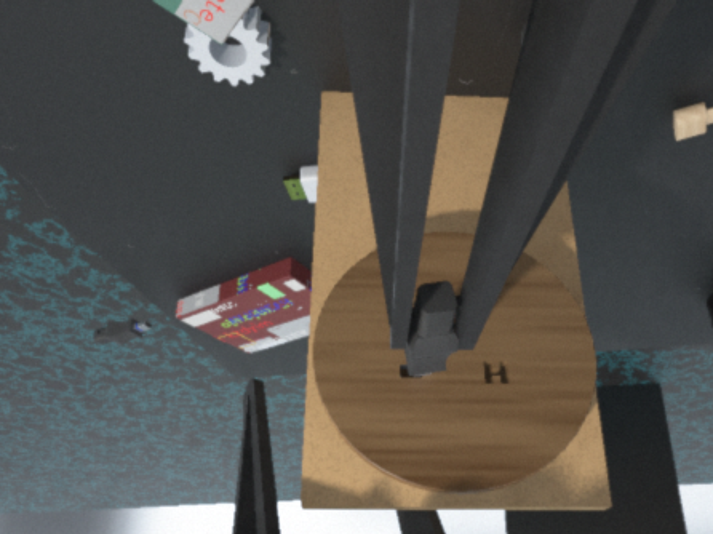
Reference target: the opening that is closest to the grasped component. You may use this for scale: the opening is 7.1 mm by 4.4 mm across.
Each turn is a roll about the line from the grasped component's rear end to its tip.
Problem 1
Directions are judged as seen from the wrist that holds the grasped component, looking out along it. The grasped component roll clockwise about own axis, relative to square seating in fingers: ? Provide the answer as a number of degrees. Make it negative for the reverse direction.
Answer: -9.9
